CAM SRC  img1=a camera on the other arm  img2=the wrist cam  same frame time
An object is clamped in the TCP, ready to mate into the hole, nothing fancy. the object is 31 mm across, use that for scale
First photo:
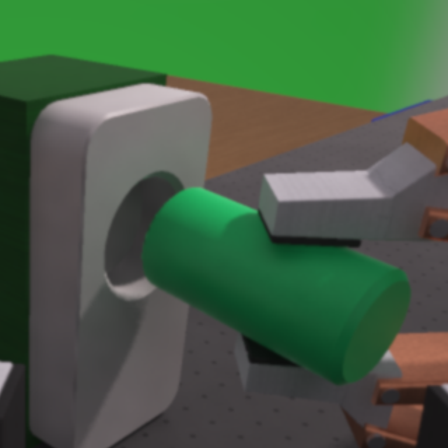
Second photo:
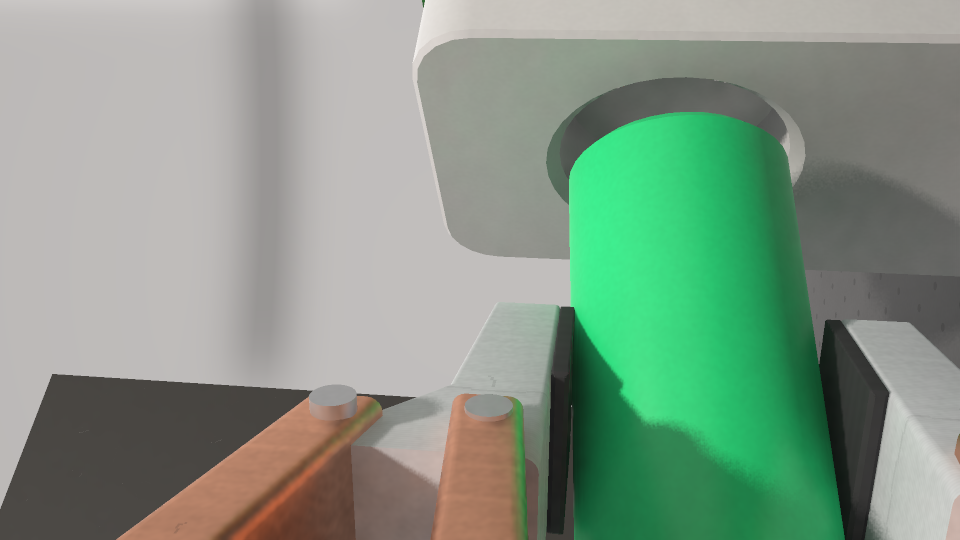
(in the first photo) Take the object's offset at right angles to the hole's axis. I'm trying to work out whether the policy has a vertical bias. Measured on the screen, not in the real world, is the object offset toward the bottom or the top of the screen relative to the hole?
Top
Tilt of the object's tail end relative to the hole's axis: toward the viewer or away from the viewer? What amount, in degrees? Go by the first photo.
3.0 degrees toward
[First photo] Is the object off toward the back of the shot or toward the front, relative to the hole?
Toward the back
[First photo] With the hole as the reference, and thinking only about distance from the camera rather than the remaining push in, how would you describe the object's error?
Further from the camera than the target
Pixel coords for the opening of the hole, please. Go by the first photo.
[148, 237]
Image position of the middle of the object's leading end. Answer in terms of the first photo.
[174, 236]
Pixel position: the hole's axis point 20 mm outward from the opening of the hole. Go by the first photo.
[205, 257]
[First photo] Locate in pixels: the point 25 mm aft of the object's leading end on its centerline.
[244, 269]
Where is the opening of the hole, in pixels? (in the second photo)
[671, 166]
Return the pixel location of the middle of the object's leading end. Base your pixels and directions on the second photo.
[675, 167]
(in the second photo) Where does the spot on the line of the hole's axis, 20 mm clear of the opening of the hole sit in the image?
[673, 277]
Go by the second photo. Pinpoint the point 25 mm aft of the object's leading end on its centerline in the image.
[688, 326]
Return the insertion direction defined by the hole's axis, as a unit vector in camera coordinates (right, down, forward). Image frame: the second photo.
[0.10, -0.85, 0.52]
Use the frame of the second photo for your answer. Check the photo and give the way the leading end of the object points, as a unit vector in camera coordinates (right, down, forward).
[0.03, -0.90, 0.44]
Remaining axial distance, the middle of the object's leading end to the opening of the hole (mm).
5.1 mm
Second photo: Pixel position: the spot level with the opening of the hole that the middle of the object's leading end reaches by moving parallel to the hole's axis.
[674, 140]
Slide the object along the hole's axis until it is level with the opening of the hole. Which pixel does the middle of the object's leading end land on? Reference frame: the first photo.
[161, 231]
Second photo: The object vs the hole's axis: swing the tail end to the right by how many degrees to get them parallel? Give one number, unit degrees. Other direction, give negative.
-3.1
